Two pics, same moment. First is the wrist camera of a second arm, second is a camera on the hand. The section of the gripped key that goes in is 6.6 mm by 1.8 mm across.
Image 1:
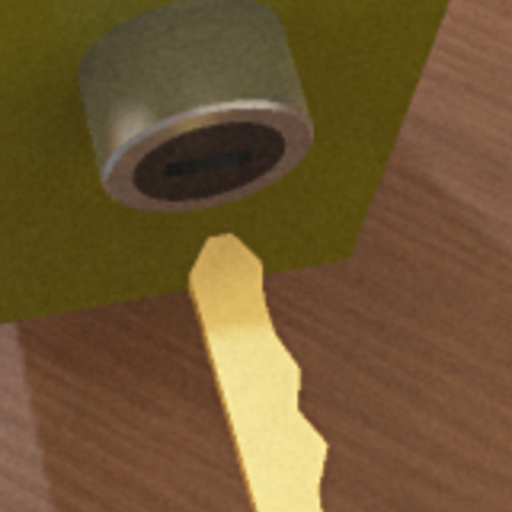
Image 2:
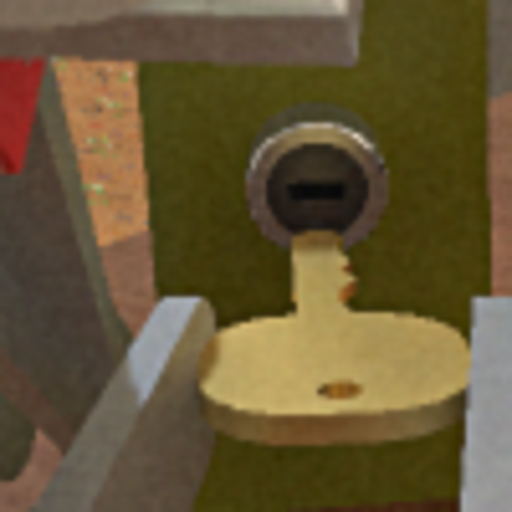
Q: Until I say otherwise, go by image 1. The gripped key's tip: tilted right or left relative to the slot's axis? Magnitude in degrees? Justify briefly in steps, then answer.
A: Tip at (218, 241)
20 mm back along its center line: (287, 469)
If it were straight, that would be at (280, 474)
The difference has a component of 8.1 px right
At about 13.28 px/mm, that's 8.1 / 13.28 = 0.6 mm
Its rear end leans asin(0.6 / 20) = 2° that way, so its tip points left
Answer: Left, 2°
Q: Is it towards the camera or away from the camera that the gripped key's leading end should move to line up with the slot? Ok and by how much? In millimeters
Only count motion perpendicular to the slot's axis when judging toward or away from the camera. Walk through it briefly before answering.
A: Image 1: tip at (218, 241), slot at (208, 162)
Image 2: tip at (319, 236), slot at (317, 191)
Let g be the gap along the axis, d the offset away from image 1's camera, and s the offset to the right in image 1
s ≈ -0.8 mm
In image 1 it looks 6.3 mm out along the axis: 0.9 g + 0.44 d = 6.3
In image 2 it looks 5.5 mm out along the axis: 0.31 g + 0.93 d - 0.18 s = 5.5
Solving: g = 5.0 mm, d = 4.1 mm
Answer: Towards, 4.1 mm
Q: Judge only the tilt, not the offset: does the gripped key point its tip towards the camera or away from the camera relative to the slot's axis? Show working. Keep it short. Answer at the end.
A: If it were straight, the gripped key would be seen about 67° from end-on
It's seen about 64° from end-on
Its rear end leans 67 - 64 = 3° towards the camera, so its tip points away from the camera
Answer: Away
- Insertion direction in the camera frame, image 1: [-0.19, -0.89, 0.41]
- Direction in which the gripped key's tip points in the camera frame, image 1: [-0.21, -0.86, 0.46]
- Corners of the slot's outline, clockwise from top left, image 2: (287, 183), (346, 180), (346, 198), (288, 201)
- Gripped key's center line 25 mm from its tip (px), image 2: (327, 304)
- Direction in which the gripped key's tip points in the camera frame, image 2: [-0.16, -0.27, 0.95]
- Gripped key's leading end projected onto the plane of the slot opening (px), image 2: (318, 223)
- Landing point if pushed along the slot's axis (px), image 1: (204, 186)
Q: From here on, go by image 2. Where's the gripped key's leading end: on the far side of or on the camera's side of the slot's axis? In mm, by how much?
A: Far side, 4.2 mm
